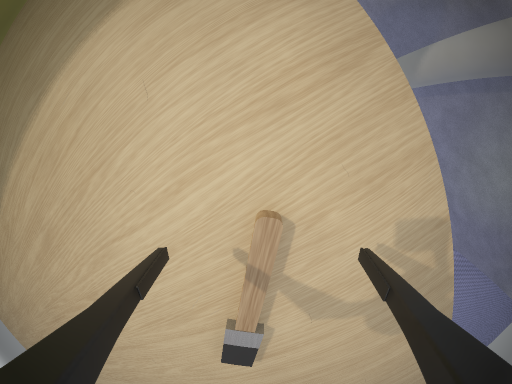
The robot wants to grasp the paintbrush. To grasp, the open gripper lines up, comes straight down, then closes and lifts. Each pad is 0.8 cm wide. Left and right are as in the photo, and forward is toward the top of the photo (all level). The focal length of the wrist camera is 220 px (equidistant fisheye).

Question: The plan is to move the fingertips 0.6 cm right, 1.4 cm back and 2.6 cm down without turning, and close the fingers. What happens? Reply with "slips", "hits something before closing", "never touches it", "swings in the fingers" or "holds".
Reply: never touches it

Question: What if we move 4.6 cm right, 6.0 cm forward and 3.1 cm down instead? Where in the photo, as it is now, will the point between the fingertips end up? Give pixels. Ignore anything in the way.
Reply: (342, 138)

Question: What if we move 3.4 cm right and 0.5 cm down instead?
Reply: (324, 251)

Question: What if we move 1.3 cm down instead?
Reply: (263, 244)

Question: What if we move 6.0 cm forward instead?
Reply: (265, 136)

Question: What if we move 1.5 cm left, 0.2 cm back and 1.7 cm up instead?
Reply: (230, 279)
